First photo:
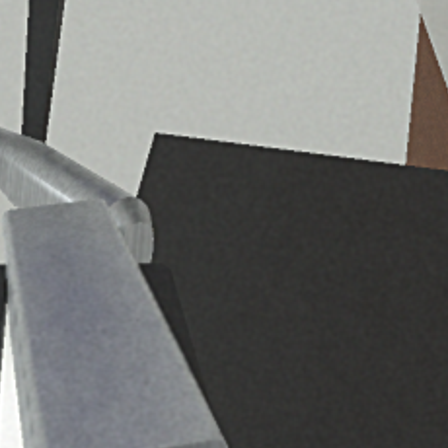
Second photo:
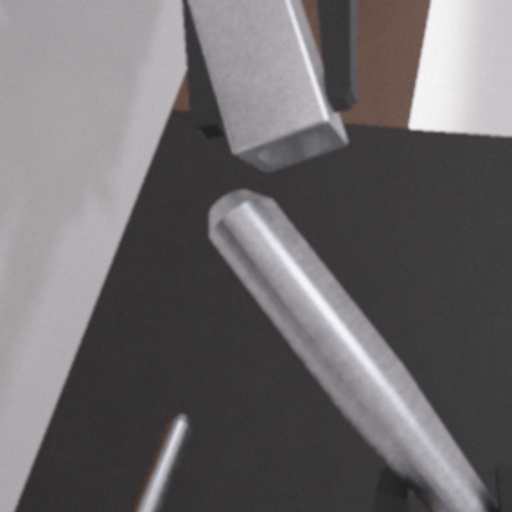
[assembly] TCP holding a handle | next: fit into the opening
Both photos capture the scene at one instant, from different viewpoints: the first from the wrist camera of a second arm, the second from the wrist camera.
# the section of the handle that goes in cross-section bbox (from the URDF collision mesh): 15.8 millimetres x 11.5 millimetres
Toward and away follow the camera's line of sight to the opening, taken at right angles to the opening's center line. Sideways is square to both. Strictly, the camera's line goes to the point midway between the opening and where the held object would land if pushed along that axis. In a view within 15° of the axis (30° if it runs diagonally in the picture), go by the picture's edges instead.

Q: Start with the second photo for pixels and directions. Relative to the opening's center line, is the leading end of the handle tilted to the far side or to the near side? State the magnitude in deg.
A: Far side, 5°
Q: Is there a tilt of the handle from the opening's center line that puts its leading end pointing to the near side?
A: No
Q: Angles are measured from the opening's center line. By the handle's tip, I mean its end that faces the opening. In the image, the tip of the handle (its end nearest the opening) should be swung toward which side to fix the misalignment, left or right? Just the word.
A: right
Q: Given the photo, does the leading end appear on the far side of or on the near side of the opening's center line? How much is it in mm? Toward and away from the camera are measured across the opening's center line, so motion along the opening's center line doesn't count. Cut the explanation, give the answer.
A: Far side, 4.4 mm
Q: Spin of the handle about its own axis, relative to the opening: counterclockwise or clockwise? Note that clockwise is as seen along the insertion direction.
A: Counterclockwise
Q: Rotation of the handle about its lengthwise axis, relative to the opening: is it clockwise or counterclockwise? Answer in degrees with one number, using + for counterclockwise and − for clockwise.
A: +10
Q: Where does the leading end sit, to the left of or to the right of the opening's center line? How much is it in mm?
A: Left, 14.3 mm
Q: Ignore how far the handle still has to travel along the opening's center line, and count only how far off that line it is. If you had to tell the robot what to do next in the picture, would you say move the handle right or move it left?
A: I'd say move it right.
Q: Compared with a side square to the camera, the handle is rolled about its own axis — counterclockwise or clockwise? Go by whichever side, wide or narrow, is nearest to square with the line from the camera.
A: Counterclockwise
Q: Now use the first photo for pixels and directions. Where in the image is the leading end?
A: (137, 249)
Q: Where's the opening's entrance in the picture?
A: (58, 268)
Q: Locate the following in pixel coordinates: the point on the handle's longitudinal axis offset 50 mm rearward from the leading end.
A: (17, 166)
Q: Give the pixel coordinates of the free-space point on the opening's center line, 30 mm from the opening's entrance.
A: (39, 197)
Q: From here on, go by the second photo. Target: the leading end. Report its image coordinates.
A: (229, 202)
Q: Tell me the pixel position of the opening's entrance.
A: (295, 149)
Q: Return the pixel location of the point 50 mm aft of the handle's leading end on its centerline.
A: (399, 422)
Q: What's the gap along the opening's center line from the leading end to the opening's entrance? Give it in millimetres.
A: 5.2 mm
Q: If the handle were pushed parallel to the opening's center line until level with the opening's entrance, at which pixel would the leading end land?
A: (222, 176)
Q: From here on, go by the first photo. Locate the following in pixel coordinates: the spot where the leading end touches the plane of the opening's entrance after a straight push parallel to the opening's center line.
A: (144, 263)
